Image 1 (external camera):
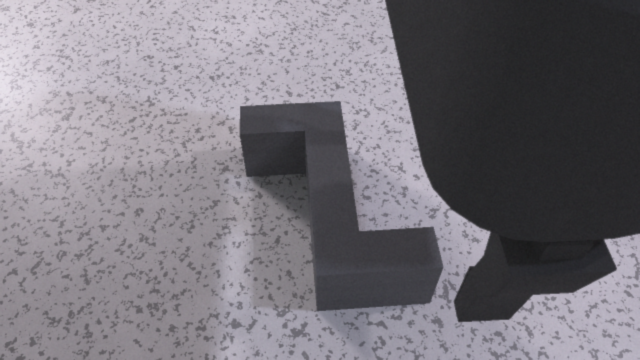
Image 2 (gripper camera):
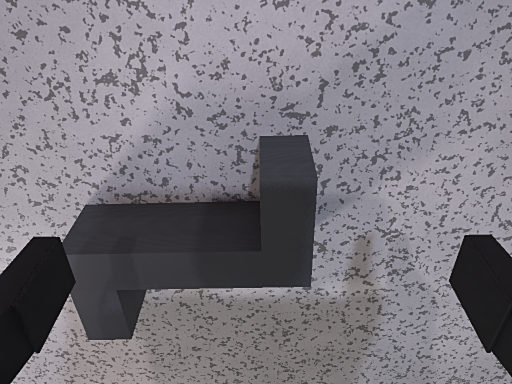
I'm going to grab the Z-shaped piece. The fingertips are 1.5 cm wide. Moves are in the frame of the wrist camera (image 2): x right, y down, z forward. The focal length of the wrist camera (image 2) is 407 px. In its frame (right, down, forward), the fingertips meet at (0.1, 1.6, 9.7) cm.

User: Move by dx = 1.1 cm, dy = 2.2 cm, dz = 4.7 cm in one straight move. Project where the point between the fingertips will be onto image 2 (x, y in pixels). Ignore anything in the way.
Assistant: (291, 299)

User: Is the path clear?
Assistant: Yes
